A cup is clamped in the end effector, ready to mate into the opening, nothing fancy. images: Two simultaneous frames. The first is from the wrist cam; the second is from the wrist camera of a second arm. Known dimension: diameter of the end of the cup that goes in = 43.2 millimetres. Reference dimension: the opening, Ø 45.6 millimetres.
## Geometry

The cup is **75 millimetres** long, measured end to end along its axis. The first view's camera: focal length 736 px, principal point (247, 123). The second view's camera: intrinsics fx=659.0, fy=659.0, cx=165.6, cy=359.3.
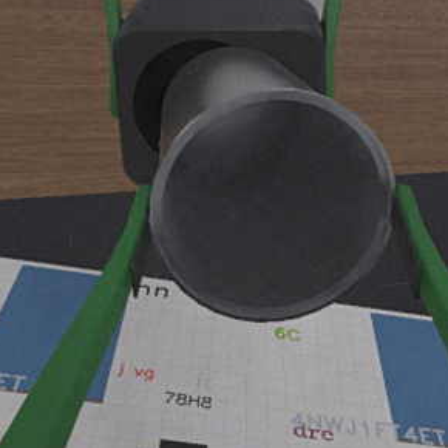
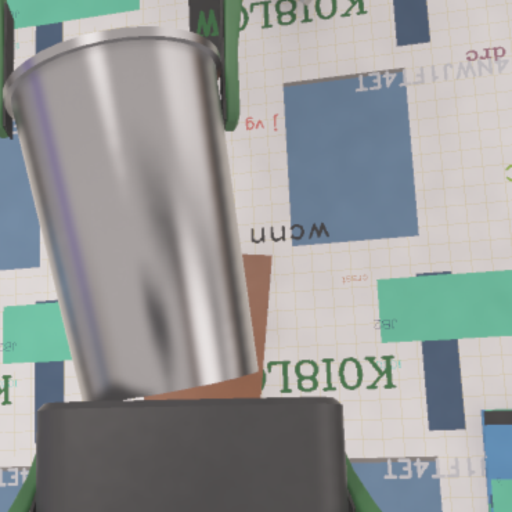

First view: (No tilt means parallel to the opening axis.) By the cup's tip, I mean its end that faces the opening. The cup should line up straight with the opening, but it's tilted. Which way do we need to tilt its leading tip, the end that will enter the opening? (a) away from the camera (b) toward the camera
b

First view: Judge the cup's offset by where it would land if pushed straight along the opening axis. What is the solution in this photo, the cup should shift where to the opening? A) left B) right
A

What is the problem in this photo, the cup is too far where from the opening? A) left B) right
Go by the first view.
B

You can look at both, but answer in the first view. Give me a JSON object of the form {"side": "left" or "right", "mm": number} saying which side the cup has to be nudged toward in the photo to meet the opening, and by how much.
{"side": "left", "mm": 8.7}

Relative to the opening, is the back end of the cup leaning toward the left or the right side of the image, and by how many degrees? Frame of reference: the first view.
Toward the right side, 8 degrees
